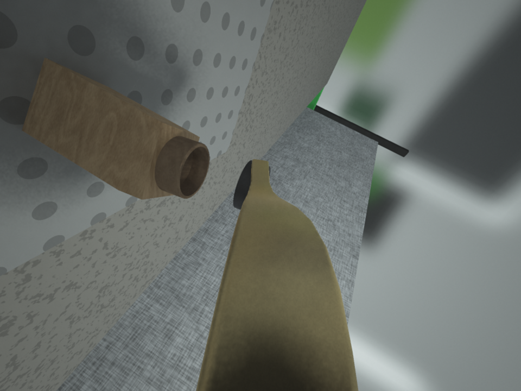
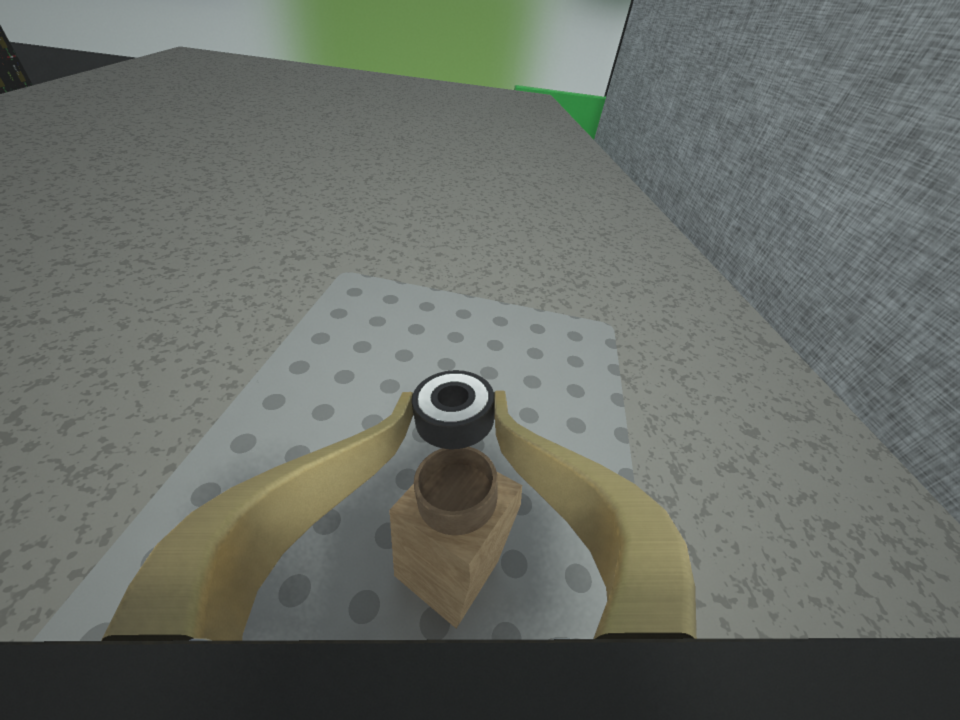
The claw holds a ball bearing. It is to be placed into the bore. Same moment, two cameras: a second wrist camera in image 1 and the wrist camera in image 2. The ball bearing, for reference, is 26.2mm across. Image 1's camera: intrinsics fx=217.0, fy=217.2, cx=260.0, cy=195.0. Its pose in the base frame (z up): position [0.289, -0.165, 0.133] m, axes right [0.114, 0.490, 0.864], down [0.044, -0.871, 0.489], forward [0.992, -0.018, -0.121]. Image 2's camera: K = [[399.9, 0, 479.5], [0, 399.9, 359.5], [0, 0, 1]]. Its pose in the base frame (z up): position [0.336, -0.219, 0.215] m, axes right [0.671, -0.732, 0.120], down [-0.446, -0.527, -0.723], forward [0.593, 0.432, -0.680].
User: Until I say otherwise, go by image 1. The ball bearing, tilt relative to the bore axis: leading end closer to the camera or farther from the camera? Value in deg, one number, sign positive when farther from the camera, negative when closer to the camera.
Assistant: 0

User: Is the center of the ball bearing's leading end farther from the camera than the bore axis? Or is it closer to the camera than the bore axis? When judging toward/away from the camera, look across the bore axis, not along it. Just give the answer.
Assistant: Farther

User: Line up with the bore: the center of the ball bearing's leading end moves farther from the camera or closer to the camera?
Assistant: Closer

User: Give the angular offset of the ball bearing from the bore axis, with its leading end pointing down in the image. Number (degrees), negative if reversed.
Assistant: 0
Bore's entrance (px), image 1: [195, 171]
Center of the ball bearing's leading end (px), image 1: [243, 184]
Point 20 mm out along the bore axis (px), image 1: [230, 184]
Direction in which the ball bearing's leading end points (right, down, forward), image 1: [-0.93, -0.34, 0.15]
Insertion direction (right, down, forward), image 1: [-0.93, -0.34, 0.15]
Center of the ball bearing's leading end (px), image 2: [454, 418]
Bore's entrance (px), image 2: [455, 477]
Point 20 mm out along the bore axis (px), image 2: [452, 440]
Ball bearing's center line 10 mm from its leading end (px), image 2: [453, 396]
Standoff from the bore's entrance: 25.6 mm
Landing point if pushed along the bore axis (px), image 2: [458, 466]
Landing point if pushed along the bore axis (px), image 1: [200, 168]
